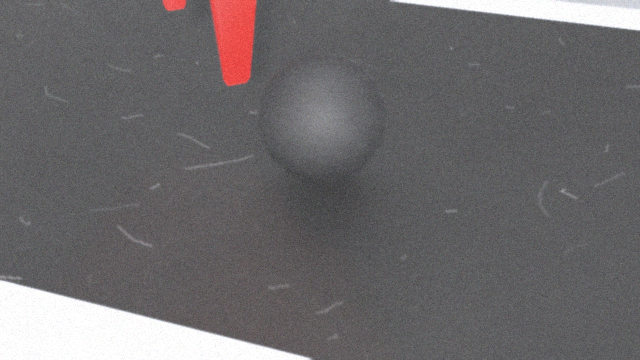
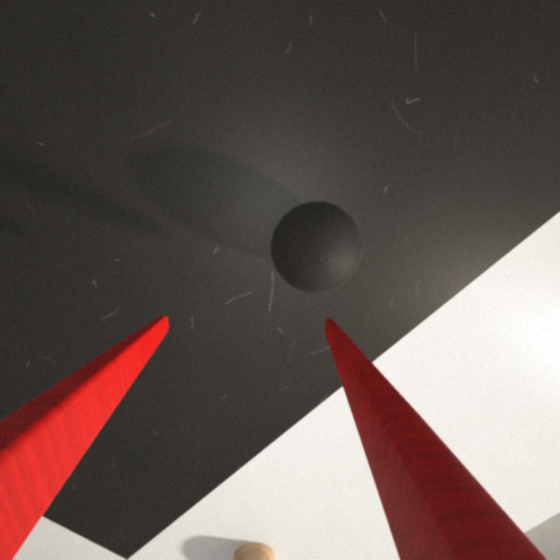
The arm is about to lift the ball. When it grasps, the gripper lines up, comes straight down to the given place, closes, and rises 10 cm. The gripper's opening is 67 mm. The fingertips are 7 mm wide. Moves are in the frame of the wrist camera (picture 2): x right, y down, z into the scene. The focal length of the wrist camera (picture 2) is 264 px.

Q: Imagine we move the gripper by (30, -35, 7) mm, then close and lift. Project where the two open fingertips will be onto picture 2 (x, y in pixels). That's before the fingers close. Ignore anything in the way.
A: (241, 242) and (388, 245)

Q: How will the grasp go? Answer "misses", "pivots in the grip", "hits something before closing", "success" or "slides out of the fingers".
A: success

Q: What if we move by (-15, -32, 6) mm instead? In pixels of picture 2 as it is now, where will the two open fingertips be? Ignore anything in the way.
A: (140, 248) and (290, 251)
